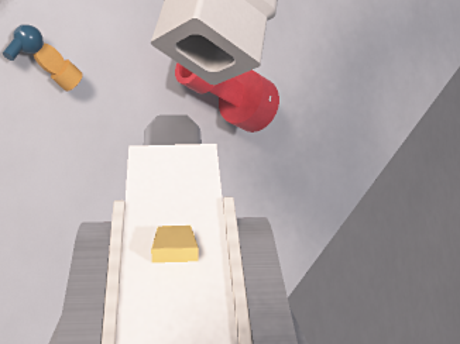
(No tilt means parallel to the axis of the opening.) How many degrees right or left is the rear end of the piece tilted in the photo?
12° right.
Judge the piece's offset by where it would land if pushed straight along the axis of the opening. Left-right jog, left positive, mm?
-2.6 mm
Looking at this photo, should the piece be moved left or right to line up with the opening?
It should be moved right.
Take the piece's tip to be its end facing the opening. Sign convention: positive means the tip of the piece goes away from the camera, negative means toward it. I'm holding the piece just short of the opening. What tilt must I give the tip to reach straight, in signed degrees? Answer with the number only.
-18
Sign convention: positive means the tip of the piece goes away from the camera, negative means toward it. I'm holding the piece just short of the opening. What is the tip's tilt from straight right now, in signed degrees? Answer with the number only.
18
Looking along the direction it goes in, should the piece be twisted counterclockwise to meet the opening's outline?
No.
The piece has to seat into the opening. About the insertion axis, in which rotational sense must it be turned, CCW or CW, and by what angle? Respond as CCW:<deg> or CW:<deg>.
CW:42
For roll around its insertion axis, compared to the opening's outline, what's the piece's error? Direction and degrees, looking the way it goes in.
Counterclockwise 42°
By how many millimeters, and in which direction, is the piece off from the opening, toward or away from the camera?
4.4 mm away from the camera
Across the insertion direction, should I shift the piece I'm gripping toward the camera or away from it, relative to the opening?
I should shift it toward the camera.
